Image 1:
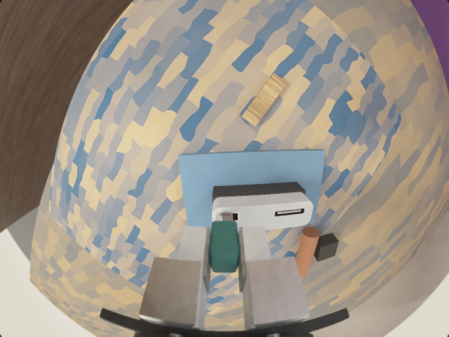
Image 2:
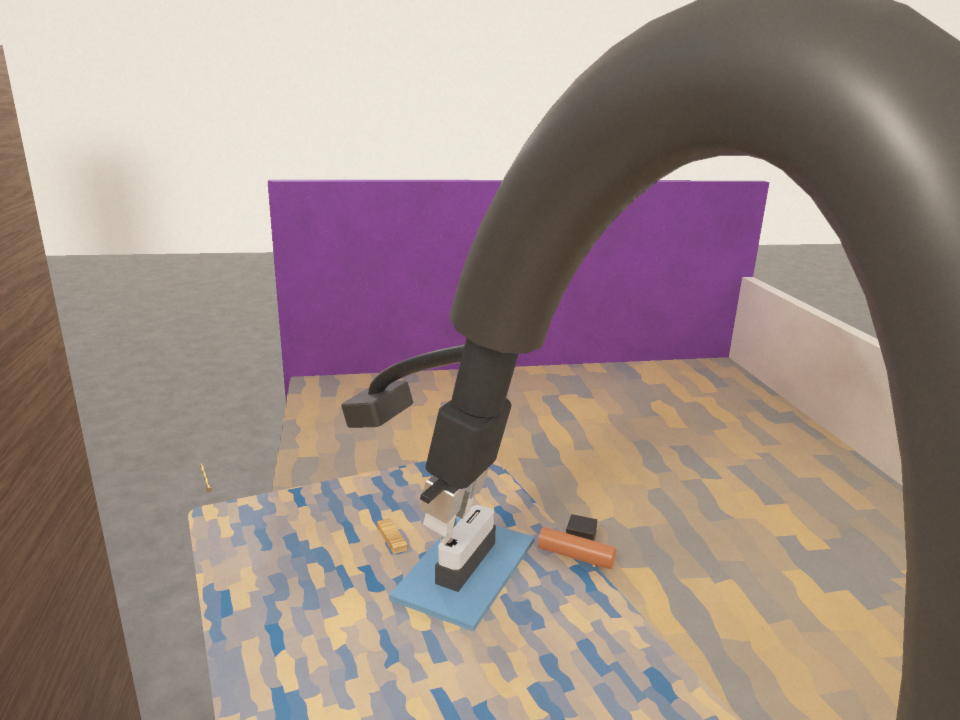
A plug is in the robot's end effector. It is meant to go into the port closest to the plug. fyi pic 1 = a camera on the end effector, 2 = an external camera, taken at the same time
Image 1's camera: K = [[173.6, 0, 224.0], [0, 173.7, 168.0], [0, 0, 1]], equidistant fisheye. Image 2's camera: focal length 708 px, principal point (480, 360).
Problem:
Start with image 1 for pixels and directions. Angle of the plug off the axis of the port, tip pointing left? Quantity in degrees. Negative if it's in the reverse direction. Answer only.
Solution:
0
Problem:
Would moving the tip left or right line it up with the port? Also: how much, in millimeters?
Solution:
right, 4.1 mm
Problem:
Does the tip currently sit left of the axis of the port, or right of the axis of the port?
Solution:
left
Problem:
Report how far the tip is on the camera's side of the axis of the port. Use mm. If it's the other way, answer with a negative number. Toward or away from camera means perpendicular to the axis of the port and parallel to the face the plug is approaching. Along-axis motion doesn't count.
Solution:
3.0
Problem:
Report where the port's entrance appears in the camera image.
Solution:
(230, 217)
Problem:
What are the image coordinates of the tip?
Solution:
(224, 216)
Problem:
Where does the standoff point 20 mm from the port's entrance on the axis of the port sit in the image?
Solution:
(230, 233)
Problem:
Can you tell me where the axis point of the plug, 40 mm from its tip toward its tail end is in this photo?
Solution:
(224, 256)
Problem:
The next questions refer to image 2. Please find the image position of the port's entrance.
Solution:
(451, 542)
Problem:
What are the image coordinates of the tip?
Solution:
(446, 540)
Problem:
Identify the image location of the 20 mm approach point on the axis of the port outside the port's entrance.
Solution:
(451, 524)
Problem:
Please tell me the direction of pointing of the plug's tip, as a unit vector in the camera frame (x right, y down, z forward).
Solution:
[-0.03, 0.93, 0.37]
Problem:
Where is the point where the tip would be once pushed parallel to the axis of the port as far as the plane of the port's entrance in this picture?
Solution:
(446, 543)
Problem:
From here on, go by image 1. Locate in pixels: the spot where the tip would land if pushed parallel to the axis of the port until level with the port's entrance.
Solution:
(224, 213)
